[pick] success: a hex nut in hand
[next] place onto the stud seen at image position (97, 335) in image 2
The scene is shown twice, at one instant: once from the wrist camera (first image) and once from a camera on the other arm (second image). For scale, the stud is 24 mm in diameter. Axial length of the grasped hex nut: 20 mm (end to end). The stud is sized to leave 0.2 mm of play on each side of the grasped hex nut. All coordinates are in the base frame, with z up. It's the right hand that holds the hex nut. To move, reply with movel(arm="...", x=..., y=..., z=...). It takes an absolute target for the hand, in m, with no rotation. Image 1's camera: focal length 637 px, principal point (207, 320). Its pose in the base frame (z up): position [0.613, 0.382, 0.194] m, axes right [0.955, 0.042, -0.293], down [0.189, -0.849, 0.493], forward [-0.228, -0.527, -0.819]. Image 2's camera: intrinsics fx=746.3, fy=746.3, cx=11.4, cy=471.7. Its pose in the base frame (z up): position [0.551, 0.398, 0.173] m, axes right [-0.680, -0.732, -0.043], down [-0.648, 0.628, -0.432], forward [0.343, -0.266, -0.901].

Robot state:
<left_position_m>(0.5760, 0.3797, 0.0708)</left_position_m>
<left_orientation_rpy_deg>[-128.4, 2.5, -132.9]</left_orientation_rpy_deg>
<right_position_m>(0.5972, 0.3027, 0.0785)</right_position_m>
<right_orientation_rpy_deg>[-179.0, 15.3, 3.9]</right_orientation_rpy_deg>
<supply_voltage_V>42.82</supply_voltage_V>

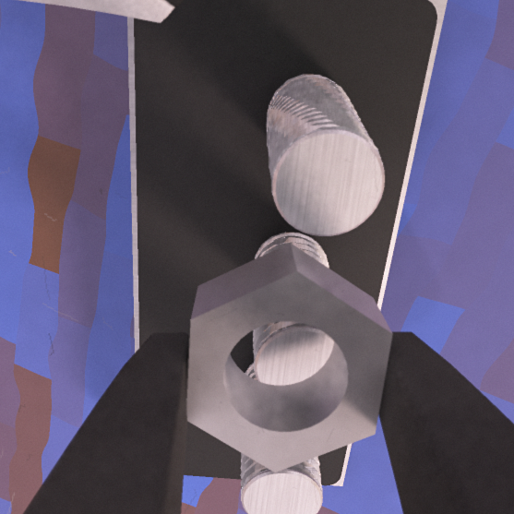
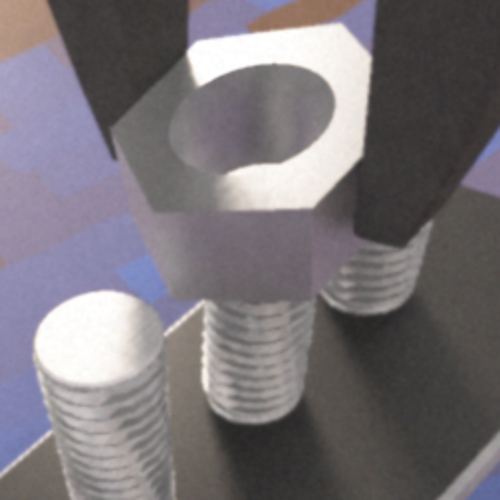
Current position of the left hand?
(0.5760, 0.3797, 0.0708)

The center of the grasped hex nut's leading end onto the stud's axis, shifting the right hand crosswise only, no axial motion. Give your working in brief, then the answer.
Now at (0.5972, 0.3027, 0.0785)
Move by (0.0065, 0.0339, -0.0016)
x: 0.5972 + 0.0065 = 0.6037
y: 0.3027 + 0.0339 = 0.3366
z: 0.0785 - 0.0016 = 0.0769
=> movel(arm="right", x=0.6037, y=0.3366, z=0.0769)
